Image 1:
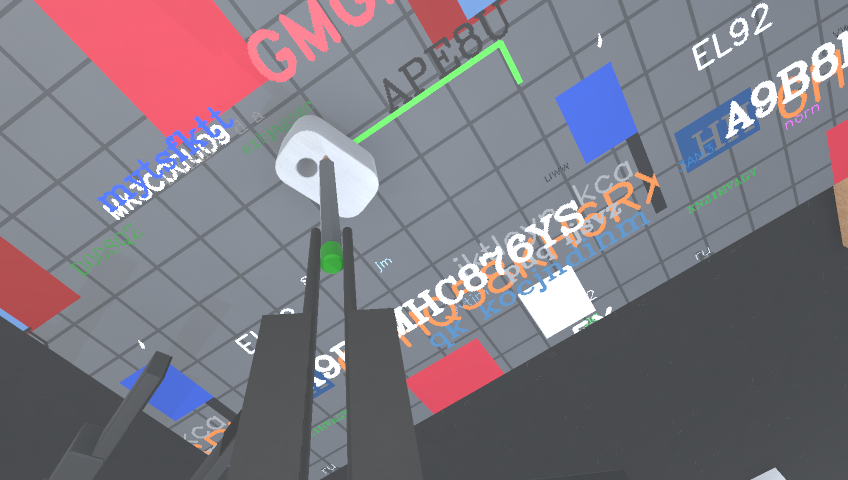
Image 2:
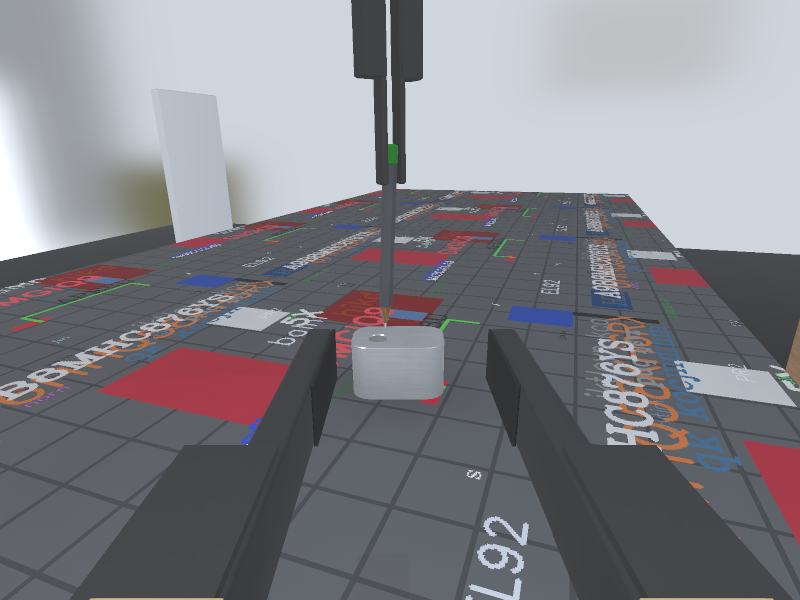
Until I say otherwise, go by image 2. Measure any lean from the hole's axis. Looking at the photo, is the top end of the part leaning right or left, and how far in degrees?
Right, 3°

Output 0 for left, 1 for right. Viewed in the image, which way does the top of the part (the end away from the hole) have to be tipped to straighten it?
0

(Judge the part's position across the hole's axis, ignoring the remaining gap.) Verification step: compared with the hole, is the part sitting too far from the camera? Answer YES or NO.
YES

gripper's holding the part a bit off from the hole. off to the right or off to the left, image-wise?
to the right
